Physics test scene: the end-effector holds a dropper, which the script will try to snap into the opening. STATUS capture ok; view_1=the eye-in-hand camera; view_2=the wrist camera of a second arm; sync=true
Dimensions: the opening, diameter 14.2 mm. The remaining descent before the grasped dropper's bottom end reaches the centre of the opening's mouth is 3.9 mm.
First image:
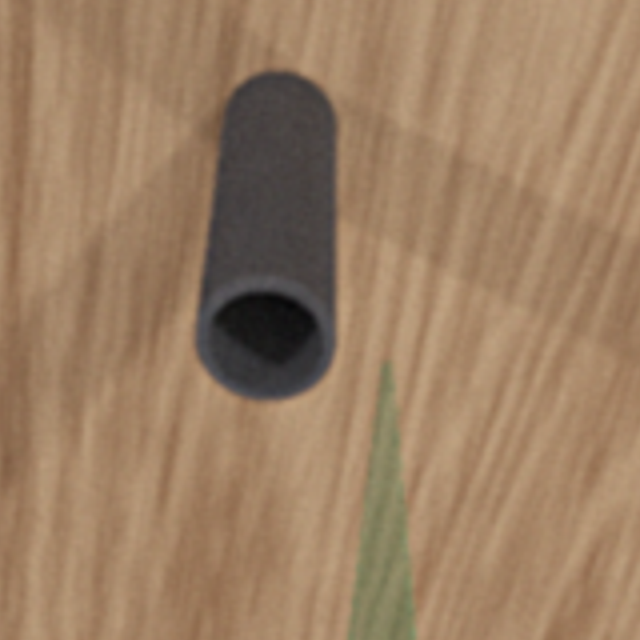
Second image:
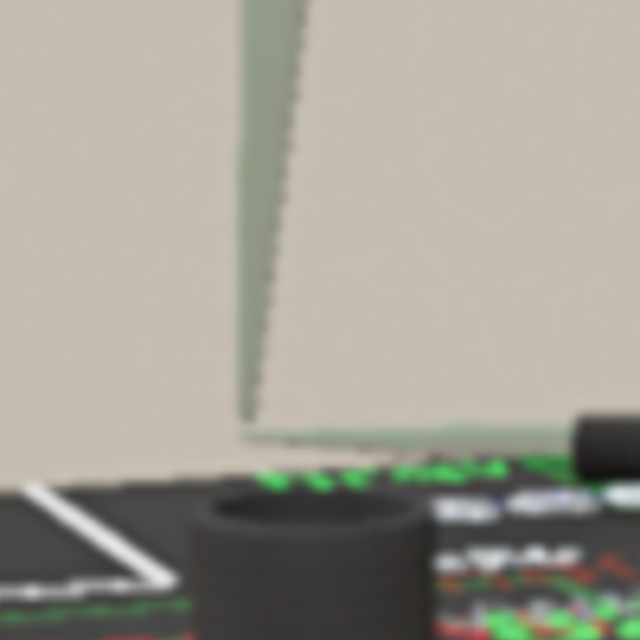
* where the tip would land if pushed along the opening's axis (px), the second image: [246, 472]
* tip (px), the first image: [387, 365]
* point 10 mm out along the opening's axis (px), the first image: [262, 387]
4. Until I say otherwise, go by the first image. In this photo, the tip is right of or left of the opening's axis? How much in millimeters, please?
14.6 mm right
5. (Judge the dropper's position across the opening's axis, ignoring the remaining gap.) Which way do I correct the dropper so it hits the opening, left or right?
left
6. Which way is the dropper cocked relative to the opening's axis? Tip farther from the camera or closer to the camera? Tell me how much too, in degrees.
4° closer
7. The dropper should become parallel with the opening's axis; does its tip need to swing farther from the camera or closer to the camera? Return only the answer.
farther
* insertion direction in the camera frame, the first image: [-0.05, -0.67, 0.74]
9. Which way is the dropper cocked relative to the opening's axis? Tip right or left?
right
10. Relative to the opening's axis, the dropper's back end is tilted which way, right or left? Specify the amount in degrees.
2° left
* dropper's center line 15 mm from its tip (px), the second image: [259, 214]
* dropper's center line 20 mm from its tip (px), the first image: [385, 471]
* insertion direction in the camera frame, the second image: [0.00, 0.99, 0.11]
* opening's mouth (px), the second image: [313, 507]
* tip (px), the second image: [245, 419]
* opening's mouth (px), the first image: [265, 342]
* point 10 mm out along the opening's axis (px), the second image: [312, 364]
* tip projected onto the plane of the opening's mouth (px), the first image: [386, 348]
